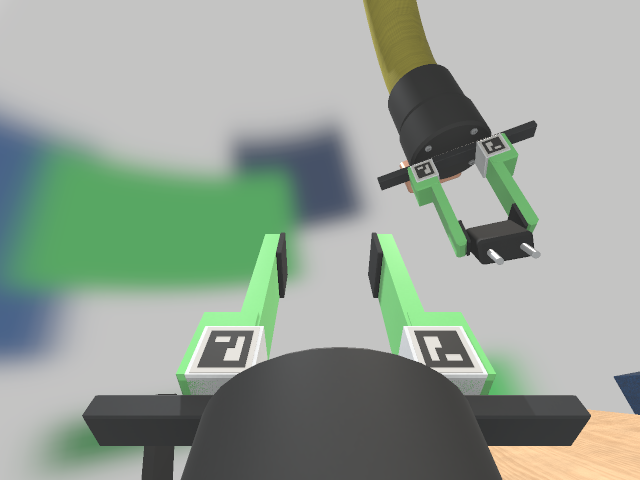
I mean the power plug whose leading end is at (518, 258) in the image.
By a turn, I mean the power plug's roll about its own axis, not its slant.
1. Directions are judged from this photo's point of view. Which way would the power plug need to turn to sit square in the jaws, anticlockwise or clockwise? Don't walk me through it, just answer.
anticlockwise
